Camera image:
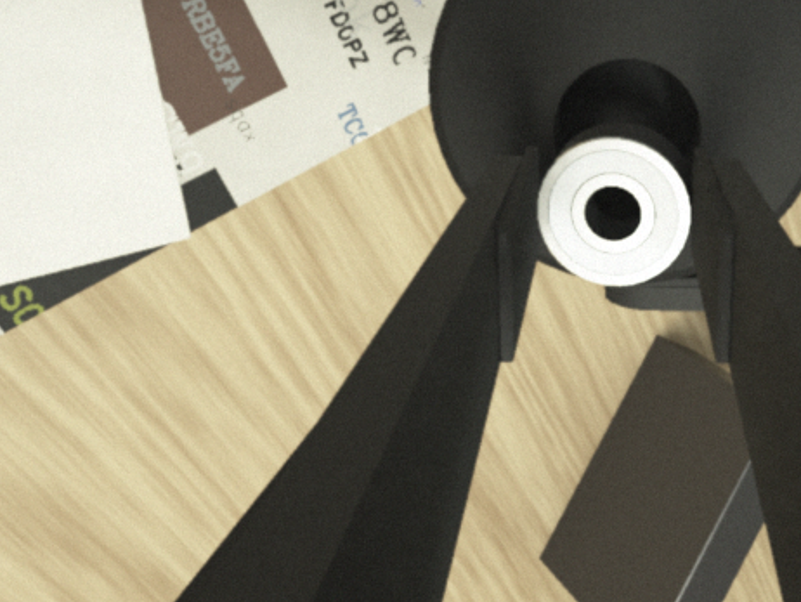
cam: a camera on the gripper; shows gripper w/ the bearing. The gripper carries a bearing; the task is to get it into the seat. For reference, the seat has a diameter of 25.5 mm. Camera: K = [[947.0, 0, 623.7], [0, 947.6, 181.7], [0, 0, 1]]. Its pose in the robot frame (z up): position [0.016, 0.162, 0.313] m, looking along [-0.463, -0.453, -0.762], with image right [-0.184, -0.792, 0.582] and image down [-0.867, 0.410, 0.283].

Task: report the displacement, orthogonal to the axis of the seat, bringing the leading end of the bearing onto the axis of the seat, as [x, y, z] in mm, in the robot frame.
[9.7, -3.5, -0.1]

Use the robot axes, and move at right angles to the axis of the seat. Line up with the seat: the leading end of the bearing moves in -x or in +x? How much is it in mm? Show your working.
Move right ≈ 1.0 mm, along [-0.18, -0.78, 0.60]
Move down in the image ≈ -10.2 mm, along [-0.96, 0.27, 0.07]
x: 1.0 × -0.18 + -10.2 × -0.96 = 9.6 mm
So: +x, 9.6 mm

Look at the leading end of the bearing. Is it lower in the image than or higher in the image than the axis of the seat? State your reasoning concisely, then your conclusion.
Leading end at (621, 193), seat at (626, 132)
Gap along the axis ≈ 2.7 mm
Pushed straight in, it lands at (621, 189)
Its miss has a component of 57.1 px down in the image
Scale that way ≈ 5.58 px/mm
Offset = 57.1 / 5.58 = 10.2 mm
So: lower

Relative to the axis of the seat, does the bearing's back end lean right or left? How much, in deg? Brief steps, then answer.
Leading end at (621, 193)
10 mm back along its center line: (613, 211)
If it were straight, that would be at (619, 211)
The difference has a component of 5.6 px left
At about 6.16 px/mm, that's 5.6 / 6.16 = 0.9 mm
Its back end leans asin(0.9 / 10) = 5° that way, so its leading end points right
So: left, 5°

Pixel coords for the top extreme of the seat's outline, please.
(627, 58)

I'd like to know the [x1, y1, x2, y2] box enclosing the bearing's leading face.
[549, 122, 694, 262]

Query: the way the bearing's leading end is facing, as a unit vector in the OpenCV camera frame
[0.11, -0.28, 0.95]

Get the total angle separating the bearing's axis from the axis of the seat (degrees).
5°
